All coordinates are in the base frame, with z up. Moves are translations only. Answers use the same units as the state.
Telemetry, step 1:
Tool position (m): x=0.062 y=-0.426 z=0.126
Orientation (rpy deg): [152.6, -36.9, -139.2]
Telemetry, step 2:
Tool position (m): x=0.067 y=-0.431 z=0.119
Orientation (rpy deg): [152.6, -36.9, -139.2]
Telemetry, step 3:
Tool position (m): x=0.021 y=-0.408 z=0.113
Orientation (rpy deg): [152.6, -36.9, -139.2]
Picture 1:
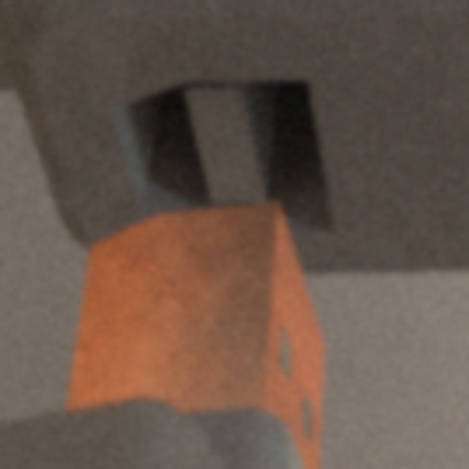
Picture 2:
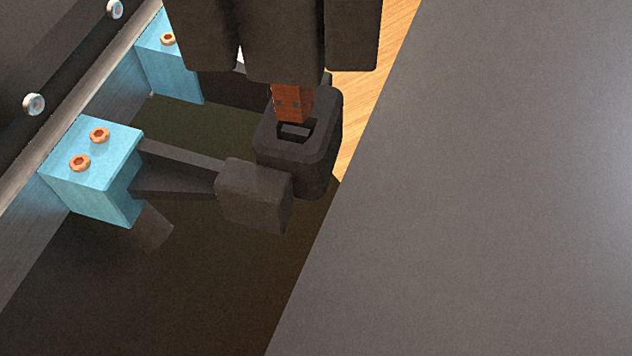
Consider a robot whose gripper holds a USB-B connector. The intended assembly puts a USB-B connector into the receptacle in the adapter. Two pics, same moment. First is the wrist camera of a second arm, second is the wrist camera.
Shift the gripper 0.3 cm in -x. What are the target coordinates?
x=0.018 y=-0.408 z=0.113
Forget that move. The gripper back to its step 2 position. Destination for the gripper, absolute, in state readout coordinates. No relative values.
x=0.067 y=-0.431 z=0.119
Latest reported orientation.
[152.6, -36.9, -139.2]
